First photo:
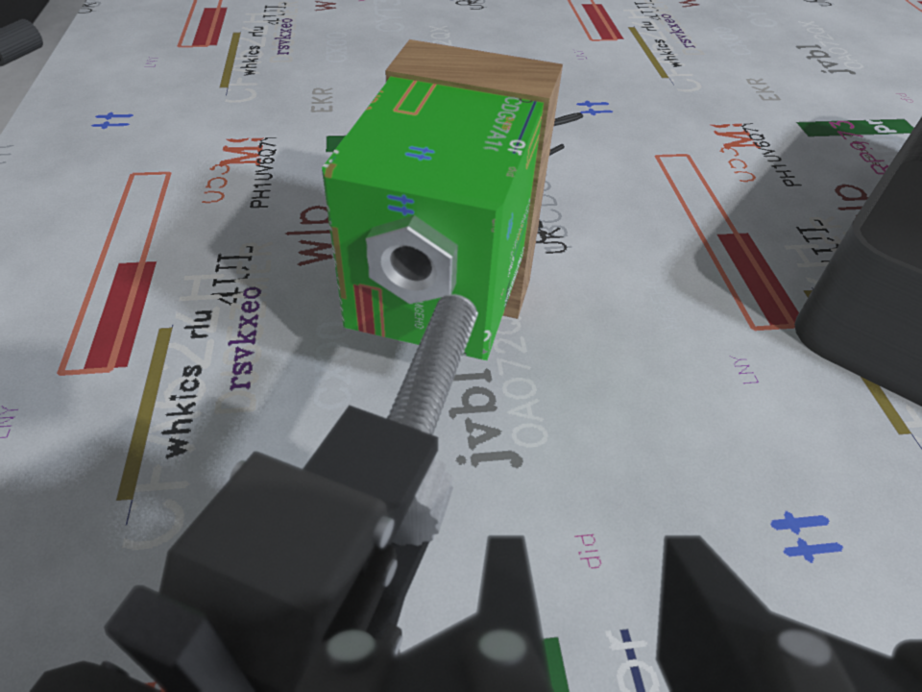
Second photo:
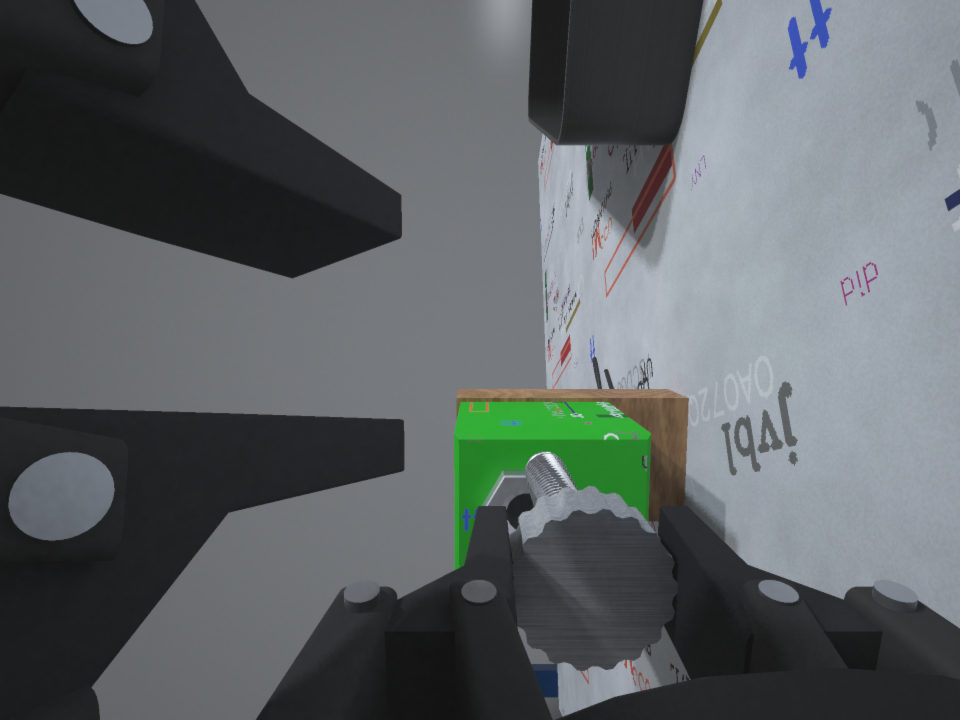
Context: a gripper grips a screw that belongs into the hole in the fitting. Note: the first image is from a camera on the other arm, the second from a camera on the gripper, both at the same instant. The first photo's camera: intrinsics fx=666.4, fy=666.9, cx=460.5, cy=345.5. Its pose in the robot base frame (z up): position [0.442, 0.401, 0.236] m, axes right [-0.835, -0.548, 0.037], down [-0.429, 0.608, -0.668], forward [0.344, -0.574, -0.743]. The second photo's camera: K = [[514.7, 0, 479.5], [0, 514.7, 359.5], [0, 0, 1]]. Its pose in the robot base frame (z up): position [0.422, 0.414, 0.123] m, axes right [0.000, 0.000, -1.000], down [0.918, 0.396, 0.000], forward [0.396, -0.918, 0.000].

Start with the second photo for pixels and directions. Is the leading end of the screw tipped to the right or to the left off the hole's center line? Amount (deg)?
0°
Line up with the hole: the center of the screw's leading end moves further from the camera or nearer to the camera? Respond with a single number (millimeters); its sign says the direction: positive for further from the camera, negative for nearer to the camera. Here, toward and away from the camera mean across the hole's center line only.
+14.7
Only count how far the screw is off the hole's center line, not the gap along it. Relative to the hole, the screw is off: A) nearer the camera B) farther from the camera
A
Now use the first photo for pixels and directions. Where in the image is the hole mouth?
(408, 268)
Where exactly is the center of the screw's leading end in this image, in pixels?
(457, 309)
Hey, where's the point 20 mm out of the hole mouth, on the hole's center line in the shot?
(384, 315)
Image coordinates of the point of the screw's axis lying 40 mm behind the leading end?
(412, 421)
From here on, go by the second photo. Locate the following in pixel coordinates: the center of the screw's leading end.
(544, 470)
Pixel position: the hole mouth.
(527, 515)
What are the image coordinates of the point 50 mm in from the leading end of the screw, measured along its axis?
(576, 550)
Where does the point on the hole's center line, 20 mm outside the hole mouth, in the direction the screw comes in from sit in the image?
(534, 544)
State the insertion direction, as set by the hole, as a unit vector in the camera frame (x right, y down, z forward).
[0.00, -0.10, 1.00]
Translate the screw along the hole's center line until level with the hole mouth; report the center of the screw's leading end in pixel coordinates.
(541, 463)
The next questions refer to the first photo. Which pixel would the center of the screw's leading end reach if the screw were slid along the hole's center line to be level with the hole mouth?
(464, 291)
